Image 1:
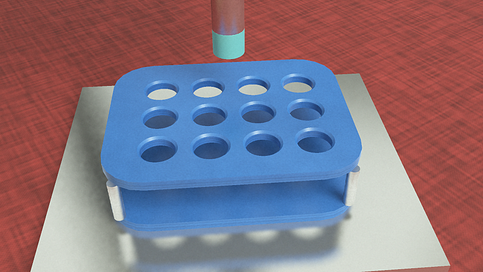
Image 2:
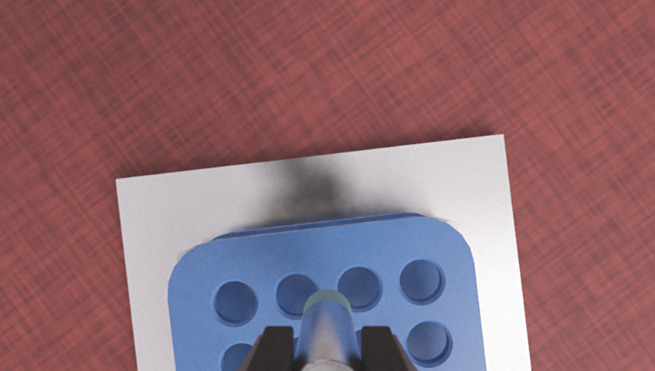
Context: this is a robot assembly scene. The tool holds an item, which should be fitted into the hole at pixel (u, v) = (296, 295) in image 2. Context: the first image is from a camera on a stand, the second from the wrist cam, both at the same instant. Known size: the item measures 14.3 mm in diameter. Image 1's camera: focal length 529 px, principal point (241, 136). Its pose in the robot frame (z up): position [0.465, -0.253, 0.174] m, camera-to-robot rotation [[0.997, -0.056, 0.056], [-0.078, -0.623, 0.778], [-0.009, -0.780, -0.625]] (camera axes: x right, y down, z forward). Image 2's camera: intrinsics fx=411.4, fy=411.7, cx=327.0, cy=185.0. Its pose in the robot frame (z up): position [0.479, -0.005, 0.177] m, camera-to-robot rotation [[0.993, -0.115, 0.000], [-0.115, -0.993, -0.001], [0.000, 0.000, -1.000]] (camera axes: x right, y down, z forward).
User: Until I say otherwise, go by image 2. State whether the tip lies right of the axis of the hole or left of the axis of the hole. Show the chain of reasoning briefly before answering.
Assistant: Tip at (327, 312), hole at (296, 295)
Gap along the axis ≈ 19.3 mm
Pushed straight in, it lands at (327, 295)
Its miss has a component of 30.5 px right
Scale that way ≈ 2.89 px/mm
Offset = 30.5 / 2.89 = 10.6 mm
=> Right

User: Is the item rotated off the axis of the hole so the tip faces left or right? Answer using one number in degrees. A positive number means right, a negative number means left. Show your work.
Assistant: Tip at (327, 312)
30 mm back along its center line: (327, 354)
If it were straight, that would be at (327, 353)
The difference has a component of 0.1 px right
At about 4.43 px/mm, that's 0.1 / 4.43 = 0.0 mm
Its rear end leans asin(0.0 / 30) = 0° that way
=> 0
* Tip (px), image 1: (228, 51)
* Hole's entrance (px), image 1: (207, 87)
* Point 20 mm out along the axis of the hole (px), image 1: (205, 50)
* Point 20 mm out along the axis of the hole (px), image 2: (291, 313)
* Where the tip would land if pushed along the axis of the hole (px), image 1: (229, 87)

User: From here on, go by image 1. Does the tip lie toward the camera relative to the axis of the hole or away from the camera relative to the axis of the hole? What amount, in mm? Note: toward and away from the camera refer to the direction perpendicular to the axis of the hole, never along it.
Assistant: 0.9 mm toward
